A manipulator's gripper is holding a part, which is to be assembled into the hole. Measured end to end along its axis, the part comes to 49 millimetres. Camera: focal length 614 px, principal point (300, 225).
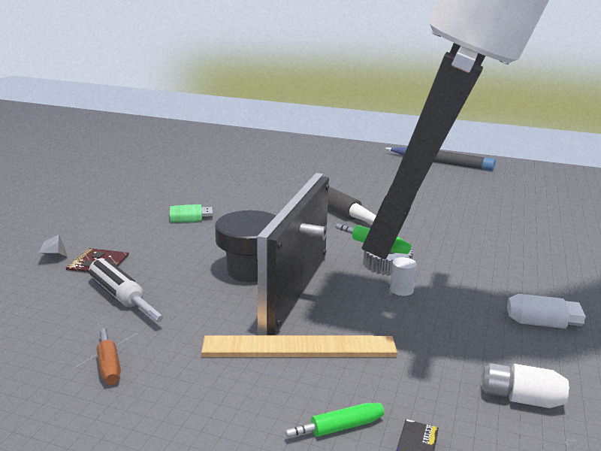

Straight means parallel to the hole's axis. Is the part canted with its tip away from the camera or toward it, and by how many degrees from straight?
Tip away from the camera, 17°

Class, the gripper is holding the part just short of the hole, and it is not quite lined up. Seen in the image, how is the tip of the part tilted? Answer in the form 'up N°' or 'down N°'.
up 8°

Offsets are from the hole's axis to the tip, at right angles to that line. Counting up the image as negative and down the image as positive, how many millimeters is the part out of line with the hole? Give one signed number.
-5 mm

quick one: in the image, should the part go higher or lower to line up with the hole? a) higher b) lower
b

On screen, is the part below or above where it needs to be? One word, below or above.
above
